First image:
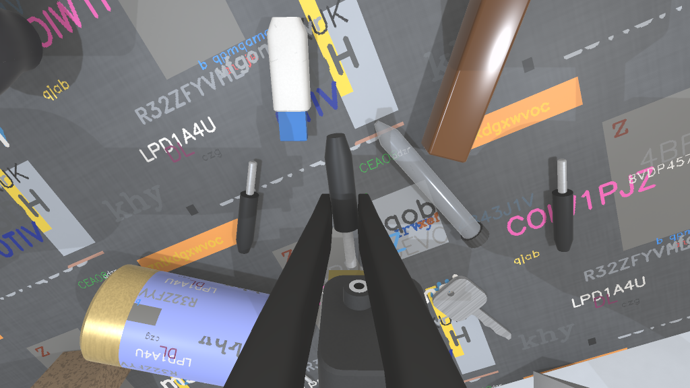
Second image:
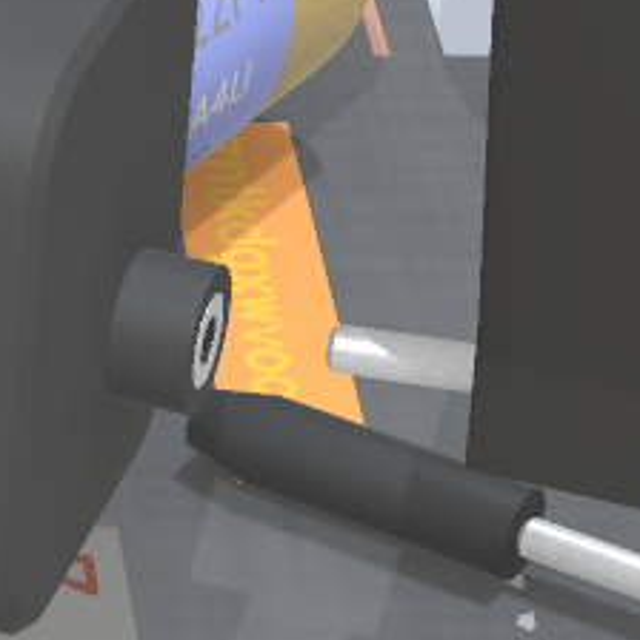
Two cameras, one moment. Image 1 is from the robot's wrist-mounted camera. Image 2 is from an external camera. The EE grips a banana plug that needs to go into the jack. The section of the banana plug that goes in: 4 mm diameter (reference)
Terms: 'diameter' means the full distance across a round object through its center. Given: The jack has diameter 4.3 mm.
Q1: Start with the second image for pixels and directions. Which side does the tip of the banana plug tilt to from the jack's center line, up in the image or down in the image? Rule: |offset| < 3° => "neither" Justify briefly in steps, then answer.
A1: Tip at (328, 347)
10 mm back along its center line: (450, 364)
If it were straight, that would be at (447, 373)
The difference has a component of 9.6 px up in the image
At about 12.24 px/mm, that's 9.6 / 12.24 = 0.8 mm
Its tail end leans asin(0.8 / 10) = 5° that way, so its tip points down in the image
Answer: Down
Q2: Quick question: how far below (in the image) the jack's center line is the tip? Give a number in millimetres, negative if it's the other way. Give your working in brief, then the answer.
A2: Tip at (328, 347), jack at (208, 340)
Gap along the axis ≈ 9.4 mm
Pushed straight in, it lands at (218, 322)
Its miss has a component of 20.2 px up in the image
Scale that way ≈ 12.12 px/mm
Offset = 20.2 / 12.12 = 1.7 mm
Answer: -1.7
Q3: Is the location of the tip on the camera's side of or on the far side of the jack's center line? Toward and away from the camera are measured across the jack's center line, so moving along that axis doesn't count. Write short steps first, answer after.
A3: The second image: tip at (328, 347), jack at (208, 340)
The first image: tip at (351, 266), jack at (359, 286)
Let g be the gap along the axis, d the offset away from the second image's camera, and s the offset downward in the second image
s ≈ -1.7 mm
In the second image it looks 9.7 mm out along the axis: 0.98 g + 0.21 d = 9.7
In the first image it looks -3.0 mm across the axis (right is positive): -0.85 d + 0.53 s = -3.0
Solving: g = 9.4 mm, d = 2.5 mm
Answer: Far side
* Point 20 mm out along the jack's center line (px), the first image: (359, 242)
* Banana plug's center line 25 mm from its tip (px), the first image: (344, 209)
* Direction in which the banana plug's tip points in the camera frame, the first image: [0.11, 0.91, 0.41]
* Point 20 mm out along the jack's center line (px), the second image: (445, 394)
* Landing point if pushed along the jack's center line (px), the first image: (351, 285)
